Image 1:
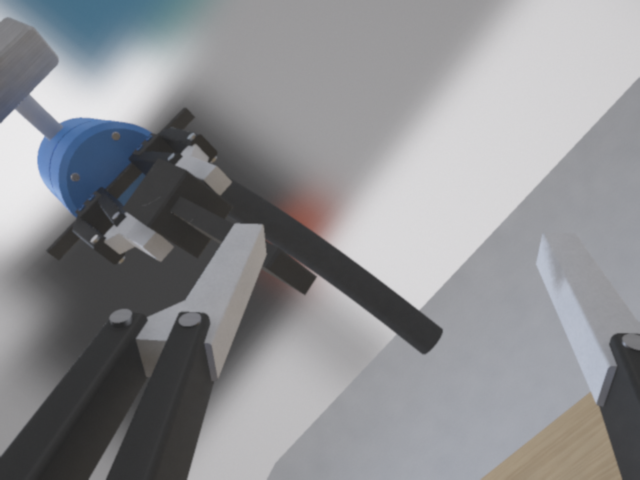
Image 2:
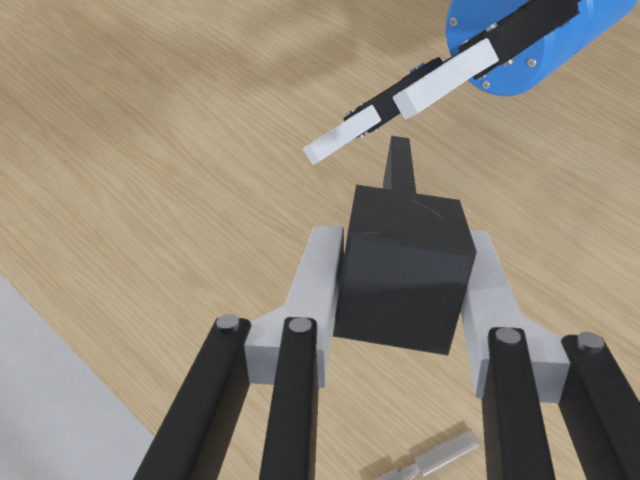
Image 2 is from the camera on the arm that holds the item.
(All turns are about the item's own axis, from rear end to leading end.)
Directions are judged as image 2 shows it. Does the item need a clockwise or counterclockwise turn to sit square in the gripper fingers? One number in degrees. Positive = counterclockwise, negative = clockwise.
8
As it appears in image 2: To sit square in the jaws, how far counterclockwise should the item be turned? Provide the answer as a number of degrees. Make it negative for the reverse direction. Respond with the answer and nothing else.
8
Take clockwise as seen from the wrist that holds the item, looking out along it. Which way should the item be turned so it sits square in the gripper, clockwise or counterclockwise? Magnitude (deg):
Counterclockwise, 8°
